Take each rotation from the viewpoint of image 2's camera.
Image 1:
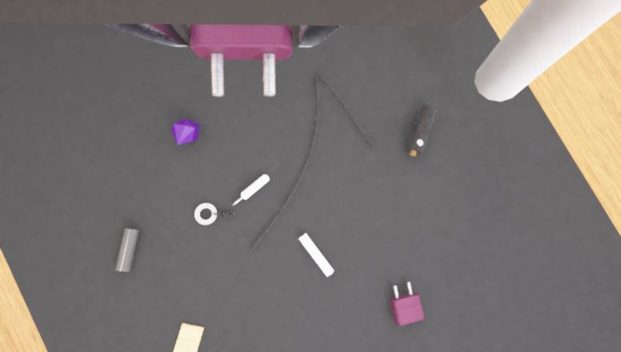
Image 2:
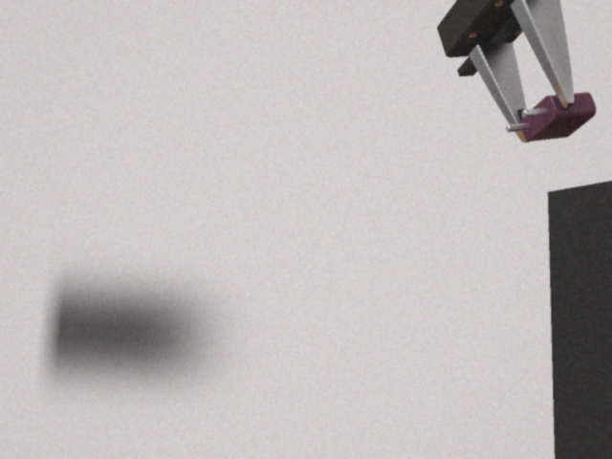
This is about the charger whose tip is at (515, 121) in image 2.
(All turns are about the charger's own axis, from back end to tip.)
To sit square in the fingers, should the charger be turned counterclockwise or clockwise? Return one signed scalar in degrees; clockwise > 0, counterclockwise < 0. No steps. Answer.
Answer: 0
